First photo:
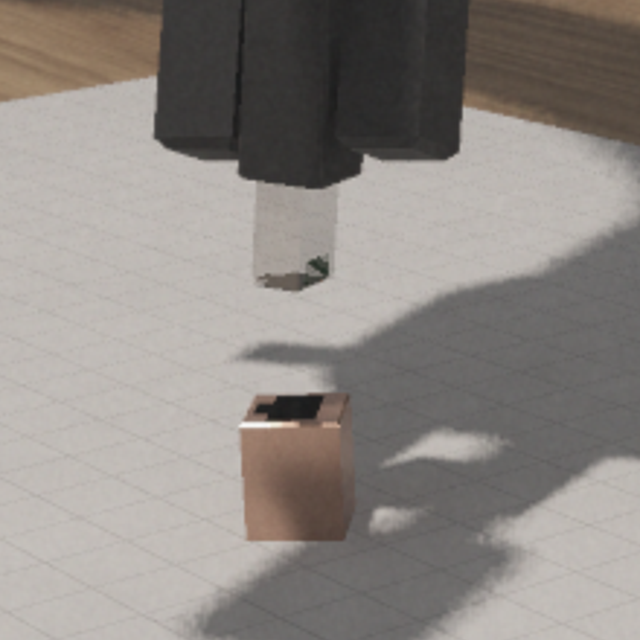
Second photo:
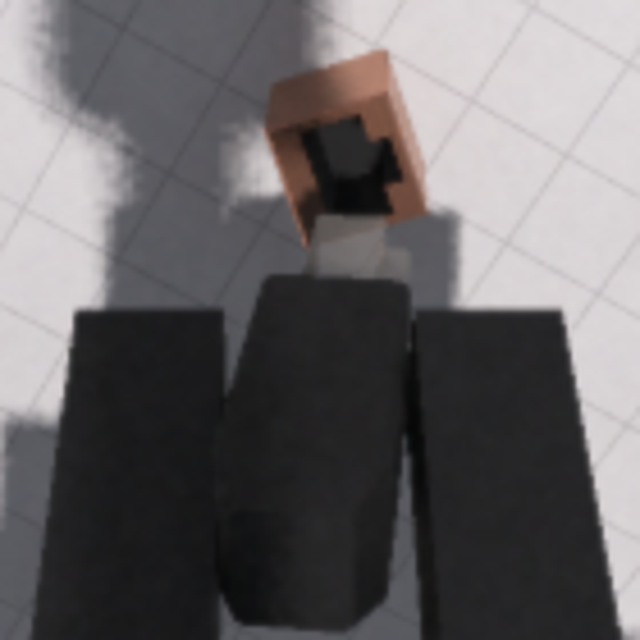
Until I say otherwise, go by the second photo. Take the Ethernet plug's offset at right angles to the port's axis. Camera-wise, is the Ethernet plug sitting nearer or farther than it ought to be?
farther

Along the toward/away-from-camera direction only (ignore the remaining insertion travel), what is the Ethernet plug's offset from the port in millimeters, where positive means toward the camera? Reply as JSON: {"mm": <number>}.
{"mm": -3.4}

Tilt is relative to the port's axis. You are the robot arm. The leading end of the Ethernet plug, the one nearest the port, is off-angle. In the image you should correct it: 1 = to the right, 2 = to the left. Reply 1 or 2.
2

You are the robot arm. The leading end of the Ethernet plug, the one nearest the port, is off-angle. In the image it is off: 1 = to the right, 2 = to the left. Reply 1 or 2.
1

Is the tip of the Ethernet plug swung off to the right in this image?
Yes.

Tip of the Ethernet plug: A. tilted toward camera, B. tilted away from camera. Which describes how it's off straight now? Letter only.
A

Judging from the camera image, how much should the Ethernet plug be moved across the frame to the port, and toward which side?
0.9 mm toward the left

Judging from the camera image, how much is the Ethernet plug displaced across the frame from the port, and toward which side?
0.9 mm toward the right

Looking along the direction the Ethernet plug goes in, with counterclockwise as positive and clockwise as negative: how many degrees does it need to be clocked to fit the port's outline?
19°

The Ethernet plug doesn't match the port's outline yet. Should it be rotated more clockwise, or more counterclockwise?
It should be rotated more counterclockwise.

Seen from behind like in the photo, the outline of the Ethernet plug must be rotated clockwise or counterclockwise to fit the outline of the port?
counterclockwise
